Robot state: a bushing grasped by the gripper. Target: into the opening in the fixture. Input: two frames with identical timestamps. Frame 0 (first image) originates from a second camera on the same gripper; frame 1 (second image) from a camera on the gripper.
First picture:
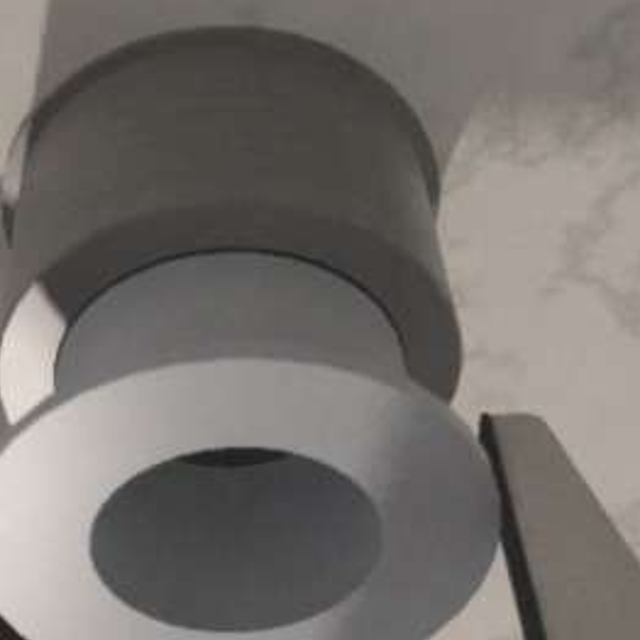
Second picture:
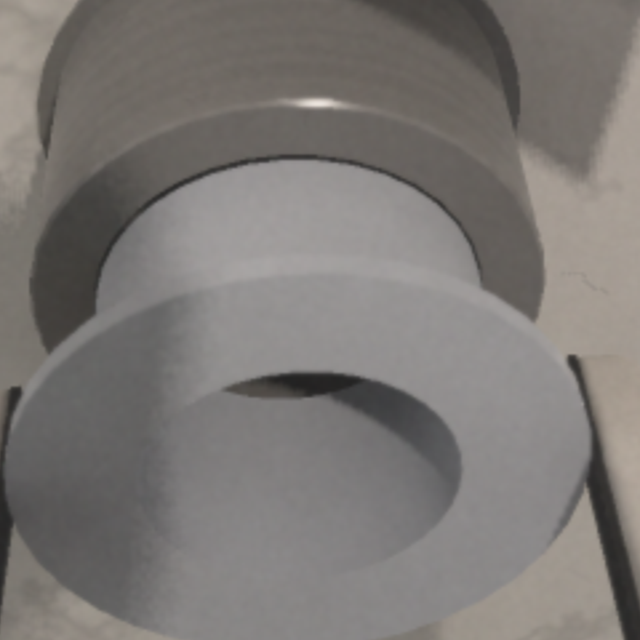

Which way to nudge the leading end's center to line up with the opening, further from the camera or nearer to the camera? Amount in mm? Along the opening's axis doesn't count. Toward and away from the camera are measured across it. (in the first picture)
0 mm
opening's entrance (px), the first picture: (230, 378)
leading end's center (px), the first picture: (230, 381)
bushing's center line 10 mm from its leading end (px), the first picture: (233, 460)
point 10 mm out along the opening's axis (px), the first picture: (234, 457)
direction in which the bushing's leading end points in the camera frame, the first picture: [-0.03, -0.52, 0.85]
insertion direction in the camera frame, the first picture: [-0.04, -0.52, 0.85]
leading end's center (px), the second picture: (289, 303)
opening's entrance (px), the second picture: (289, 300)
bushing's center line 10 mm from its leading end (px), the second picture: (294, 389)
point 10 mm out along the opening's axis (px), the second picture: (293, 386)
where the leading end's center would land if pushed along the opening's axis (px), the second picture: (289, 300)
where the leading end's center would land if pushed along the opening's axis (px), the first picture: (230, 378)
